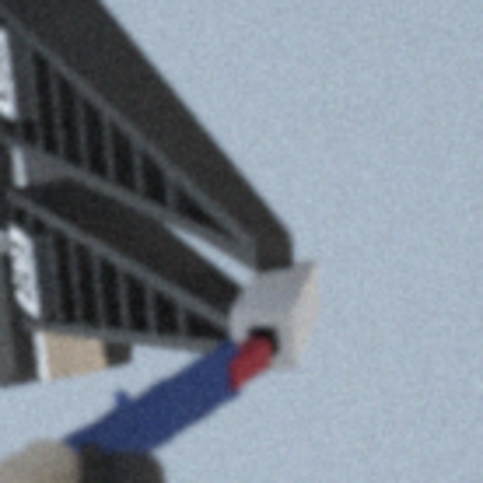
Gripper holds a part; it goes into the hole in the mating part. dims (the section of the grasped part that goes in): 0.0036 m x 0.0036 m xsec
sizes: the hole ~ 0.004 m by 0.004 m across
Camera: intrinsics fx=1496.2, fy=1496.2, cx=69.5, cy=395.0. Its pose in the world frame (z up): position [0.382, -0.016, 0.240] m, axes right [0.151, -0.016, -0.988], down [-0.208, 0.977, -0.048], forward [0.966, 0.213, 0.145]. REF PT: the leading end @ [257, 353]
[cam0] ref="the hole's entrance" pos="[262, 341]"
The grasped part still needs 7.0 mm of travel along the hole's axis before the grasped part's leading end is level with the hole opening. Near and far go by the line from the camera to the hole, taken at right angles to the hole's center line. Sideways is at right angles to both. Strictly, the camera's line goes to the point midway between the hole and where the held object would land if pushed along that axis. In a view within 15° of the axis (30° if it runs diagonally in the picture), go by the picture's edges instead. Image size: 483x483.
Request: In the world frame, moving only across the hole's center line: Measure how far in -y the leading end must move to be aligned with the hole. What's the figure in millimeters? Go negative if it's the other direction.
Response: -0.9
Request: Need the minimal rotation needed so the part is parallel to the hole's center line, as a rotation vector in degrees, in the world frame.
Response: [-3, -20, 2]
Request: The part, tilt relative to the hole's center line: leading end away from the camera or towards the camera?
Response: towards
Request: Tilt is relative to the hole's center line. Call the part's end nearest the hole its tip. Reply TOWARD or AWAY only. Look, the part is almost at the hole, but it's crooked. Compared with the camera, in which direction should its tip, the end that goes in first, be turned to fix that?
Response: AWAY
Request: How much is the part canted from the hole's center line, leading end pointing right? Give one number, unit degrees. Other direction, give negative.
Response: 17
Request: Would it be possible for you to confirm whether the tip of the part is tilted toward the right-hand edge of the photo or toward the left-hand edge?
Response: It is tilted toward the right-hand edge.
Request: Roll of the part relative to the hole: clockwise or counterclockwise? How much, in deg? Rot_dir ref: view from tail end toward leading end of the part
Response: Can't tell exactly from this view: probably between 18° clockwise and 12° counterclockwise. I'd look again from closer, or from another side.
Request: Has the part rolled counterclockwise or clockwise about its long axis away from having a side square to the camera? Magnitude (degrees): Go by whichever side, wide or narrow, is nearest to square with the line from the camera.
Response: Can't tell exactly from this view: probably between 56° clockwise and 26° clockwise. A closer look or another angle would help.
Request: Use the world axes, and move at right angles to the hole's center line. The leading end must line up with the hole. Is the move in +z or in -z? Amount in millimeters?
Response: +z, 0.5 mm
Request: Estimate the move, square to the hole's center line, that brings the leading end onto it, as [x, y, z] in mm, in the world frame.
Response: [0.2, 0.9, 0.5]
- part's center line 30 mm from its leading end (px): [113, 443]
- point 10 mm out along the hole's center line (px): [248, 368]
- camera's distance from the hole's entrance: 18.4 cm
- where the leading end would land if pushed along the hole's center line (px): [267, 334]
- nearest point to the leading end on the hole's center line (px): [253, 360]
